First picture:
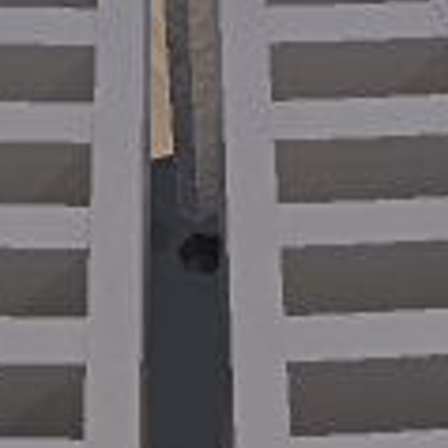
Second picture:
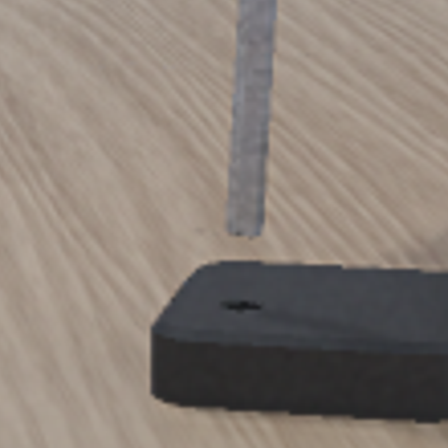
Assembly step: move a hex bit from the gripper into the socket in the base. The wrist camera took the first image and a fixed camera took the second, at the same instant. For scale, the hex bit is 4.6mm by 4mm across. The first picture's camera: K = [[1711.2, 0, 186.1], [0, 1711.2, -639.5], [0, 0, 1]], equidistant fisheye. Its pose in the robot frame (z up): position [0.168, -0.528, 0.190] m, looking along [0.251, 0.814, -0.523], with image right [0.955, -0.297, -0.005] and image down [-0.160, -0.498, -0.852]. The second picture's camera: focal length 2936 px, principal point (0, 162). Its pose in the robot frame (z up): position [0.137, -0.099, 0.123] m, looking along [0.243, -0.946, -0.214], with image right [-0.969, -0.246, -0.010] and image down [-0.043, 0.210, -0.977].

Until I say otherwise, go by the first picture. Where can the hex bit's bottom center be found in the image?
(198, 204)
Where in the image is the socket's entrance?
(202, 251)
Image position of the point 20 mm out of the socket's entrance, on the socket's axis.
(203, 152)
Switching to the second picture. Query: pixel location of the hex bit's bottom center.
(244, 234)
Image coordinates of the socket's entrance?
(242, 304)
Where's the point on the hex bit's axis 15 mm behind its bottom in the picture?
(251, 113)
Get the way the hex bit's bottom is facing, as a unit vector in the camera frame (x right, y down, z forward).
[-0.04, 0.99, 0.16]
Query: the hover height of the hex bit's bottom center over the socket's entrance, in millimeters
9 mm
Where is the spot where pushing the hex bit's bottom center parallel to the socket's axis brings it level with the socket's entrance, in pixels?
(243, 306)
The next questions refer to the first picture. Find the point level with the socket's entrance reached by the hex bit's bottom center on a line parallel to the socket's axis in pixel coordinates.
(198, 247)
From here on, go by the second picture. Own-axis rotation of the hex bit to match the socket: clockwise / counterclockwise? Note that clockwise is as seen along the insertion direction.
counterclockwise
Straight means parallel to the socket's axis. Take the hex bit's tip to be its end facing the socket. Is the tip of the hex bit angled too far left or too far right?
Too far left
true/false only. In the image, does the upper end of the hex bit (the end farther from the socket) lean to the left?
false
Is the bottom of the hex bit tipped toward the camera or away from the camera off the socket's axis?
toward
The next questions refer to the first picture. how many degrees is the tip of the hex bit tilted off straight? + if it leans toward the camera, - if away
-4°
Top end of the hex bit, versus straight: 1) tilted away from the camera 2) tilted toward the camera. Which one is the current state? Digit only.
2
